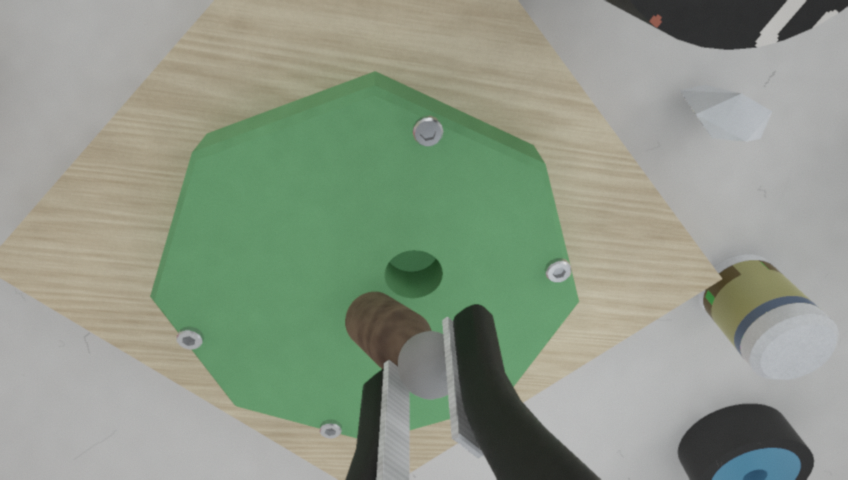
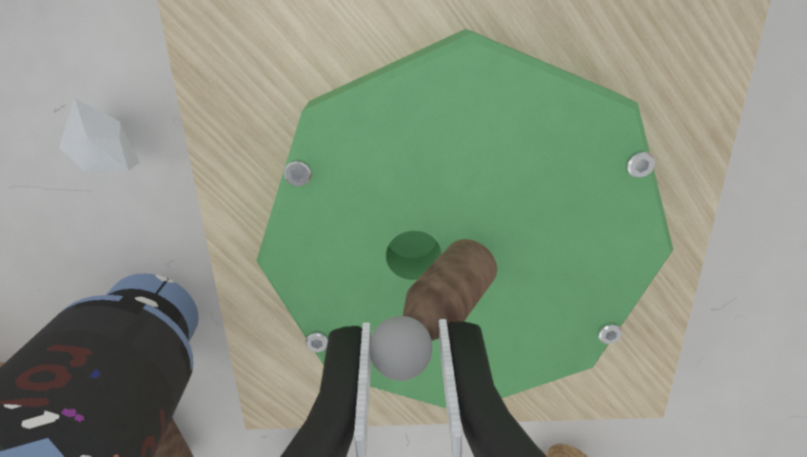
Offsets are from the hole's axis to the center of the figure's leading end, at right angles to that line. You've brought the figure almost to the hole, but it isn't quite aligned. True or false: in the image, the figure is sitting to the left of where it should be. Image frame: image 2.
False
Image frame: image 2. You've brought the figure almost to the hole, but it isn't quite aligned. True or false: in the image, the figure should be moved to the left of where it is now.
True
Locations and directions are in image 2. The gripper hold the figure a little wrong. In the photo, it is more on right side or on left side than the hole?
Right side
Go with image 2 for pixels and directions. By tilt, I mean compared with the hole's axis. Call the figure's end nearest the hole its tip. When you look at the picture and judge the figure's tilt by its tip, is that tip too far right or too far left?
The tip is too far right.
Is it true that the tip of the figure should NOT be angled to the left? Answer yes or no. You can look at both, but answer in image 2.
no
